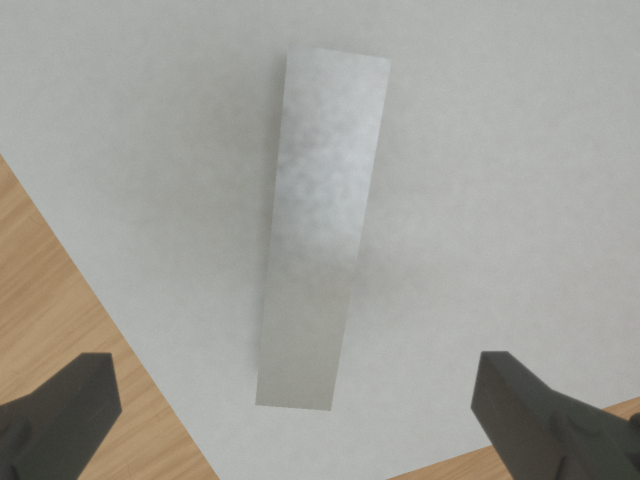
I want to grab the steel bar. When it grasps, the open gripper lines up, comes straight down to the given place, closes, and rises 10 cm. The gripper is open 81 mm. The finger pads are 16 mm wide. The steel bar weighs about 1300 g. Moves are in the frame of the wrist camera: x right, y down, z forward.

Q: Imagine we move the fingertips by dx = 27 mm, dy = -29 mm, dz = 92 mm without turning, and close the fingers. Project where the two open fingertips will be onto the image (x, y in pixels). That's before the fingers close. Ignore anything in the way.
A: (283, 245) and (447, 246)

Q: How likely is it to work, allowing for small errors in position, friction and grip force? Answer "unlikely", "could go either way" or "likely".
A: unlikely
